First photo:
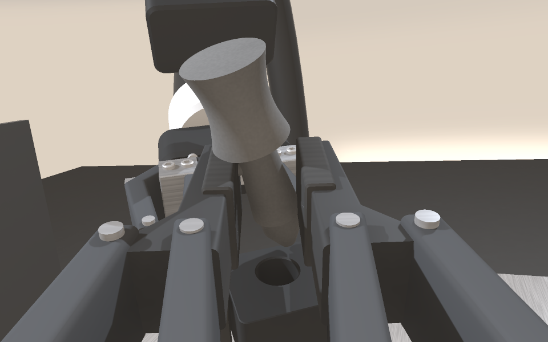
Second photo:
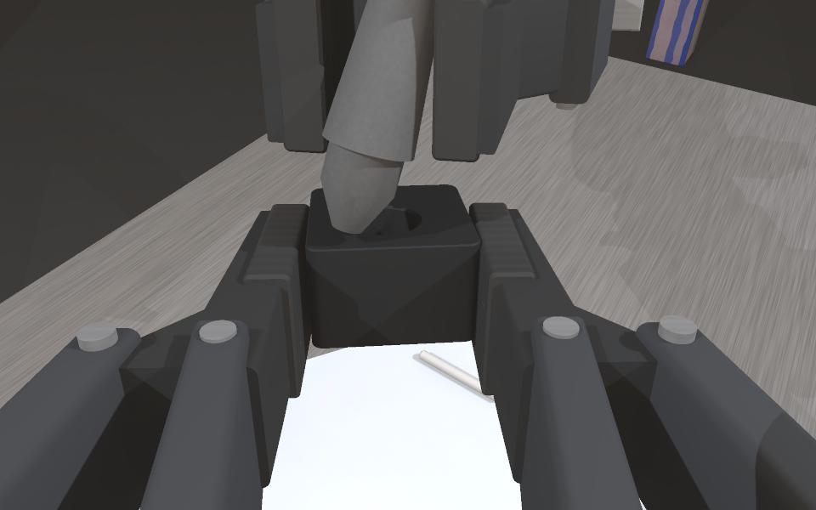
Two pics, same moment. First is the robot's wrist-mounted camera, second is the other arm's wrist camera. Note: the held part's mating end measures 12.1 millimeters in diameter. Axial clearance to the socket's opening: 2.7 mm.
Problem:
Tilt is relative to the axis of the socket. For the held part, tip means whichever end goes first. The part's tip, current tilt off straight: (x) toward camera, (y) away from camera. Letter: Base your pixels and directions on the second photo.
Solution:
x
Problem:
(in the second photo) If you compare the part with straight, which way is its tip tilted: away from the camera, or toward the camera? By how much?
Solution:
Toward the camera, 6 degrees
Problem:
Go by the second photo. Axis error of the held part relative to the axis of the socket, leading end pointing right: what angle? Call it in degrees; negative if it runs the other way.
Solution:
-16
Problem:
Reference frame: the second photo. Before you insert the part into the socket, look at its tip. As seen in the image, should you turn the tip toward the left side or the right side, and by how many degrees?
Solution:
The right side, 16 degrees
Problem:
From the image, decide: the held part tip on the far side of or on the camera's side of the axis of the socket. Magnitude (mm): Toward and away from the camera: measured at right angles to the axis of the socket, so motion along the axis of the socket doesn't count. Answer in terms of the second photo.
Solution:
Camera's side, 9.6 mm
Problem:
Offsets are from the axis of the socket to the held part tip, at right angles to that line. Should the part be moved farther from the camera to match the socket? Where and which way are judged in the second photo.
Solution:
Yes
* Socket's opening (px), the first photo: [277, 270]
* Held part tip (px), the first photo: [287, 240]
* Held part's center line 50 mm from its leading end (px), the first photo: [239, 106]
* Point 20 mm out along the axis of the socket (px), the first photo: [276, 213]
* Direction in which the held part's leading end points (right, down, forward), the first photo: [0.26, 0.77, 0.58]
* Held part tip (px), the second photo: [346, 227]
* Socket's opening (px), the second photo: [383, 219]
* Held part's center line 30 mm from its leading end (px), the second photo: [395, 41]
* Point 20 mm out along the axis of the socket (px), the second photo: [382, 107]
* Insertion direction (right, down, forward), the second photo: [0.00, 0.90, 0.44]
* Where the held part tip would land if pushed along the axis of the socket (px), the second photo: [347, 243]
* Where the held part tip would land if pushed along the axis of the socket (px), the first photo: [288, 247]
